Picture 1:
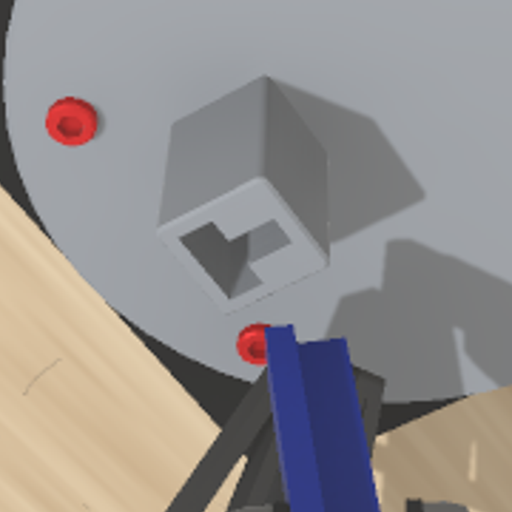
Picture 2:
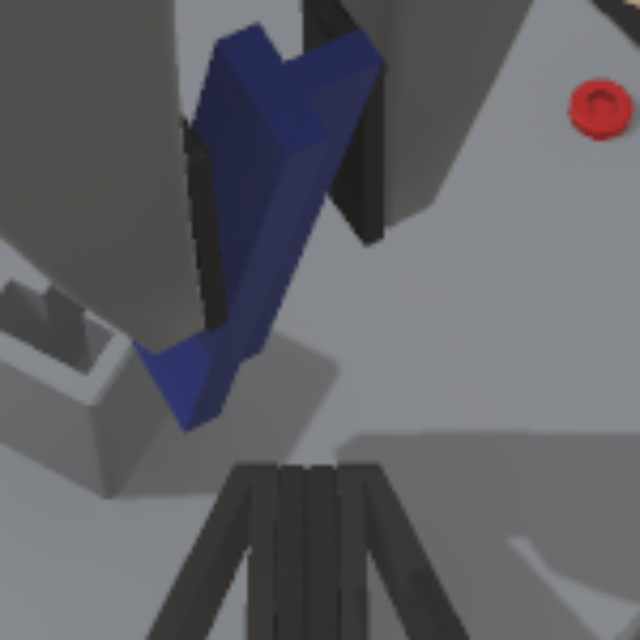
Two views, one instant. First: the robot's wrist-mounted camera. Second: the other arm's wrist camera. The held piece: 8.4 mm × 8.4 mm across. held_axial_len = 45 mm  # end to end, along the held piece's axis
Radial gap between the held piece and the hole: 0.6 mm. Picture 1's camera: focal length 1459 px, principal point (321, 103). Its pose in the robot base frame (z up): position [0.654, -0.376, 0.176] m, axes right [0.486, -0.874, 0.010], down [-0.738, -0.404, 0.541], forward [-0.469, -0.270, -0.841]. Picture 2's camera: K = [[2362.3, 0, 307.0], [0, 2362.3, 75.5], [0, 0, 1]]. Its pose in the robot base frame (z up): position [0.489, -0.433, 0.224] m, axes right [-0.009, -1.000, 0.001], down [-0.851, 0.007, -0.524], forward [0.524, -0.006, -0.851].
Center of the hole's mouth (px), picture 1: (243, 250)
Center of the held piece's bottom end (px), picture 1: (306, 349)
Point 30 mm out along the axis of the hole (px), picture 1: (231, 472)
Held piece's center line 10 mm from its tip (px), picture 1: (319, 426)
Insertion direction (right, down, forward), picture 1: [-0.01, -0.54, 0.84]
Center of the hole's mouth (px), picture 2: (66, 298)
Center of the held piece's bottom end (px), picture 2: (205, 362)
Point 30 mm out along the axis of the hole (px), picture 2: (28, 98)
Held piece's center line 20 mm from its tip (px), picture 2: (246, 251)
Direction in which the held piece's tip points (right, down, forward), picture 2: [-0.17, 0.48, 0.86]
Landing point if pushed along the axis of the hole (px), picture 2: (206, 376)
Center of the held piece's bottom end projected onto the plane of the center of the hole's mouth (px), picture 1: (306, 332)
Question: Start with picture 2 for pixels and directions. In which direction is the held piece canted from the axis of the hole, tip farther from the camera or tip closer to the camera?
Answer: Farther
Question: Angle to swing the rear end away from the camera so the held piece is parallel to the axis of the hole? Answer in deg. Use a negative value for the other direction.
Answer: 4
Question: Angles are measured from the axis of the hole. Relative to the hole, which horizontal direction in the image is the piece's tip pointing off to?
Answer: Left
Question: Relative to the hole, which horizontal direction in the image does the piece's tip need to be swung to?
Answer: Right
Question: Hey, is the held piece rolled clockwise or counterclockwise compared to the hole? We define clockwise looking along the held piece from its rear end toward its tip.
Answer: Clockwise
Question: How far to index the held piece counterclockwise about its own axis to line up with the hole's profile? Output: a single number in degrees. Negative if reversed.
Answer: 30
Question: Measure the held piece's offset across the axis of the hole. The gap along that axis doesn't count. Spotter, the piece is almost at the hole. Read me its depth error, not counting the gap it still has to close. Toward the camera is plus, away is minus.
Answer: +8.3 mm
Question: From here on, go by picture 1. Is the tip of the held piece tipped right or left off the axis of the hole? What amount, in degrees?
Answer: 8° left
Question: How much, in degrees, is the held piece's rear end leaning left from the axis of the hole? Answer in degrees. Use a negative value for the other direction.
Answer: -8
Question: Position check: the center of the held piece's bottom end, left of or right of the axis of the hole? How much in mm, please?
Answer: 6.7 mm right
